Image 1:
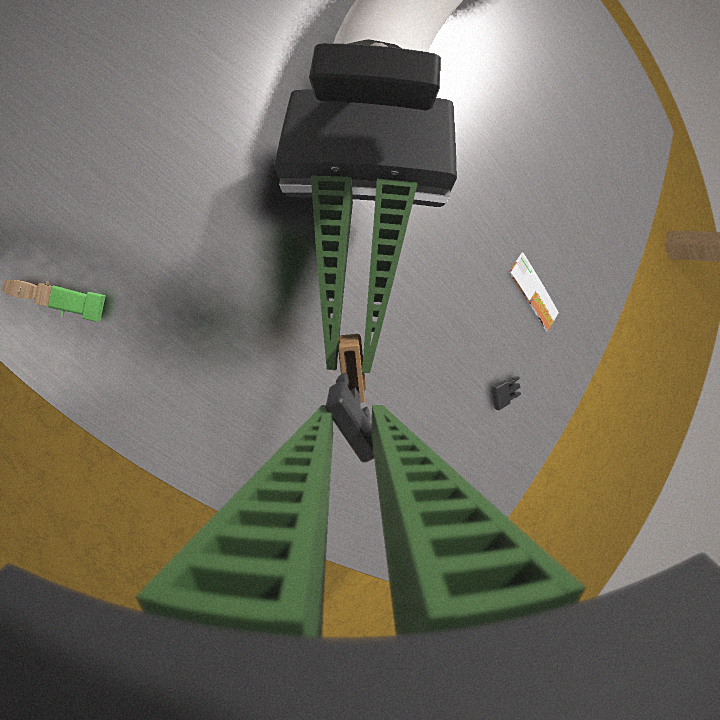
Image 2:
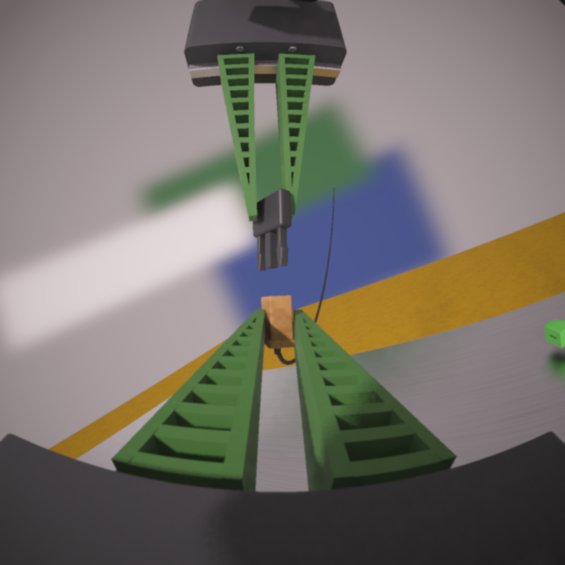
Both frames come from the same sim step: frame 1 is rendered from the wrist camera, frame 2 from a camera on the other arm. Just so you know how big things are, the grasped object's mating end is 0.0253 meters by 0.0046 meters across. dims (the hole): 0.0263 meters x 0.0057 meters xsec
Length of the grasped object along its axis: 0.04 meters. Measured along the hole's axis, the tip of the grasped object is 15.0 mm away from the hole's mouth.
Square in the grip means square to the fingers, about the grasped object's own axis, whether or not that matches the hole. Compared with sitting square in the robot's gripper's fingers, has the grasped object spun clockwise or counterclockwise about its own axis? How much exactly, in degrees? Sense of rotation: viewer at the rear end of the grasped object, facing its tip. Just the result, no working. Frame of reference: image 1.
31° counterclockwise

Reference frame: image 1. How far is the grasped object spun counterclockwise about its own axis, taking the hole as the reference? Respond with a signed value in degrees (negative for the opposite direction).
24

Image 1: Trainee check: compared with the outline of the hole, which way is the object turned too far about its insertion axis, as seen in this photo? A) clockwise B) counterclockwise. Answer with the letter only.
B

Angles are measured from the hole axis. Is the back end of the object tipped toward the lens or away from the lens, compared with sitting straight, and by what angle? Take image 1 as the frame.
Away from the lens, 2°

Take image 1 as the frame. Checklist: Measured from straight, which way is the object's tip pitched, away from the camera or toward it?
The tip is pitched 2° toward the camera.

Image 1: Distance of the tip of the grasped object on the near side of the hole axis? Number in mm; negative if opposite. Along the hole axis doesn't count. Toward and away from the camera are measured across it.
-4.7

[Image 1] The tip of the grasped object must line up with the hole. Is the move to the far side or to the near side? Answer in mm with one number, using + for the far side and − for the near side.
-4.7
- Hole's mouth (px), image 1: [352, 375]
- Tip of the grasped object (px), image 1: [353, 393]
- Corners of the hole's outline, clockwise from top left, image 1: [343, 351], [354, 350], [360, 398], [349, 399]
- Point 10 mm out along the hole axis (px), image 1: [352, 381]
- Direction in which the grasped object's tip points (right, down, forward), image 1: [0.00, -0.30, 0.96]
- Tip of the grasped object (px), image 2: [271, 268]
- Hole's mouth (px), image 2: [274, 296]
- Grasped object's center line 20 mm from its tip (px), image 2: [271, 232]
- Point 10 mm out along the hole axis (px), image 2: [274, 276]
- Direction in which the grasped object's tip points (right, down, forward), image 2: [0.02, 1.00, -0.07]
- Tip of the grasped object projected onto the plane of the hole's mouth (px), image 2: [272, 296]
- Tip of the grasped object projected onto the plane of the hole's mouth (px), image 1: [353, 384]
